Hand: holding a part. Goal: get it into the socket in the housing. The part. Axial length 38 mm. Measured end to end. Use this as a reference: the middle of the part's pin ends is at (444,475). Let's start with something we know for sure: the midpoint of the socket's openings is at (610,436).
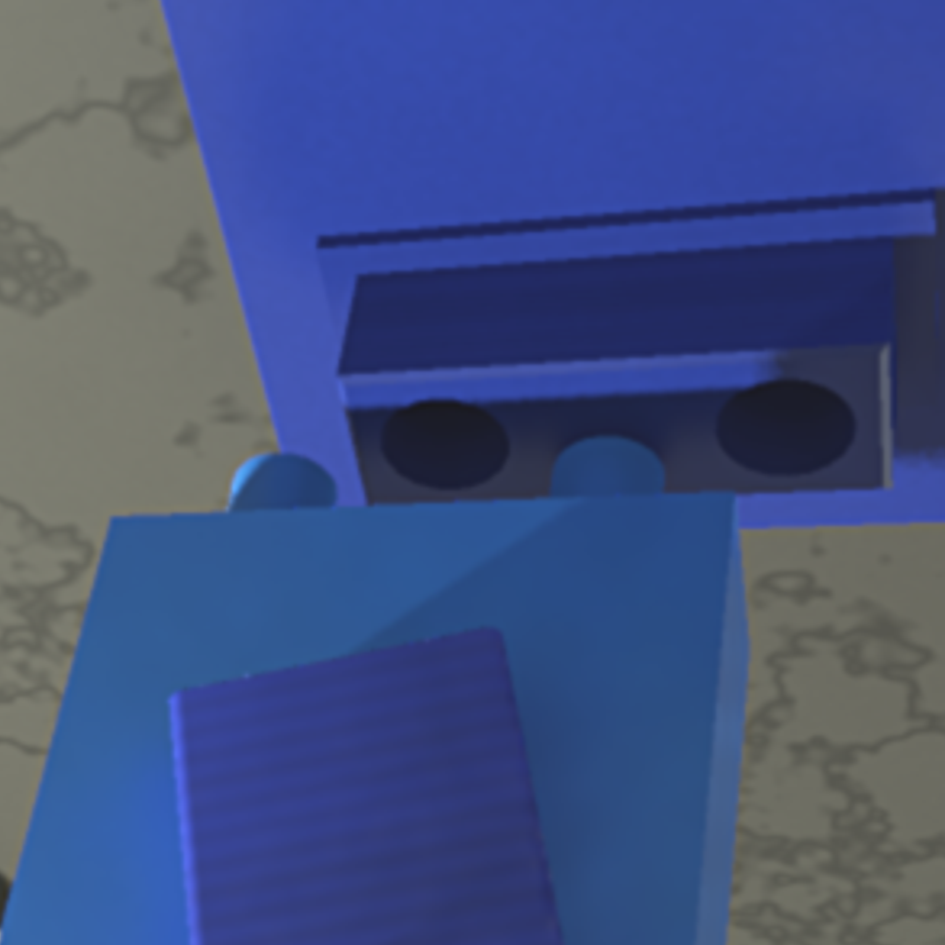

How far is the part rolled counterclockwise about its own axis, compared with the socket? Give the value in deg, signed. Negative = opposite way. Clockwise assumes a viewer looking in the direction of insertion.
0
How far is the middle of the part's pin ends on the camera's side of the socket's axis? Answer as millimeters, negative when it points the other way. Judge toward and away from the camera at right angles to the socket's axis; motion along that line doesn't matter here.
-4.2
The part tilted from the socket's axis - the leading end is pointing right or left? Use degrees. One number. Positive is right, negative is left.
0
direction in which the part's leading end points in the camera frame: [0.24, -0.80, 0.56]
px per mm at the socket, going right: 19.2
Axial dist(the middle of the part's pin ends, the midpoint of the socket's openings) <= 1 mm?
yes
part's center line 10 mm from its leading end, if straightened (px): (421,609)
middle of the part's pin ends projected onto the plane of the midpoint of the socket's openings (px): (445,473)
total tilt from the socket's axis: 0 deg
